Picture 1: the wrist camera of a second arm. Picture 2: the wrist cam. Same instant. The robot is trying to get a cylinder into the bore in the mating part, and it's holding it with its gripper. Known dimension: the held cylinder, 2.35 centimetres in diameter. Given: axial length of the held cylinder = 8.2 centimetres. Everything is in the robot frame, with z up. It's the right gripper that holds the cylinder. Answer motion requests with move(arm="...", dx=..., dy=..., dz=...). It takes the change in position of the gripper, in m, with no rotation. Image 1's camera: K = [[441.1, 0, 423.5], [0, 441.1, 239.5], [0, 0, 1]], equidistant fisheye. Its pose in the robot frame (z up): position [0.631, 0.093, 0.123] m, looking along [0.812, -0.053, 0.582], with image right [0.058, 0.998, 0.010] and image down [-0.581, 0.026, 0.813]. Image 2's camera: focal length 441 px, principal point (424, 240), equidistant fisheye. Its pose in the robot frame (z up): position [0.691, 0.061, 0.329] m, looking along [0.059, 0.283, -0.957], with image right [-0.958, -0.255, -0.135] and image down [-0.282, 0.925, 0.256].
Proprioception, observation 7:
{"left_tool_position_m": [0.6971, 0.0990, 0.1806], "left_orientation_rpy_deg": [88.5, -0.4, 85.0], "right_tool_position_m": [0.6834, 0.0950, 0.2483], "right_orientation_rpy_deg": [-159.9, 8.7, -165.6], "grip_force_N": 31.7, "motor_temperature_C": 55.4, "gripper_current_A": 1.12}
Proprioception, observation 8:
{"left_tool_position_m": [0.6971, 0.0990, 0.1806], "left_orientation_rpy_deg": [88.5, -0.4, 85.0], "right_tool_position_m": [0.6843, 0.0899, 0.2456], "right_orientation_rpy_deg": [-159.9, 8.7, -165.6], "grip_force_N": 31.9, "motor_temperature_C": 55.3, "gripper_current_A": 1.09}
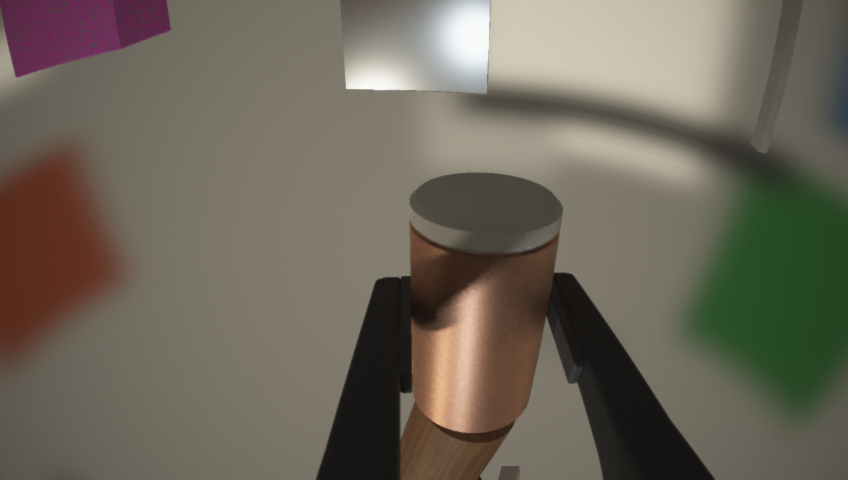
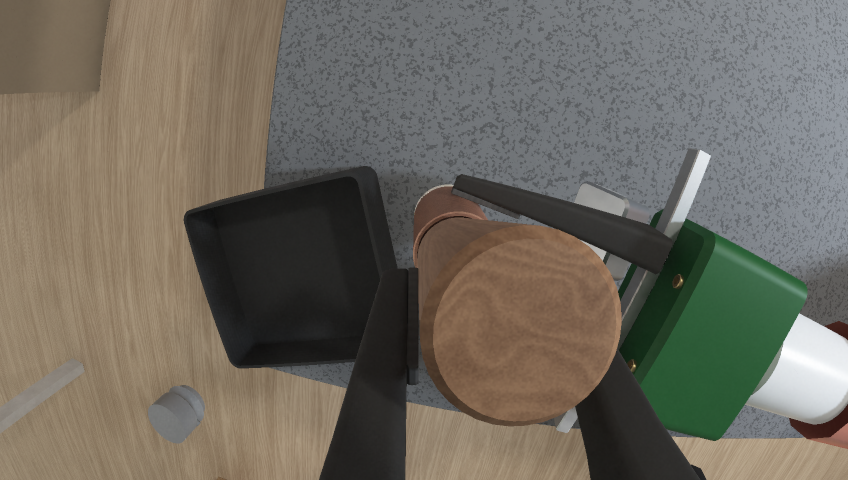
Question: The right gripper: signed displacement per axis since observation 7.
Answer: [0.0009, -0.0051, -0.0027]
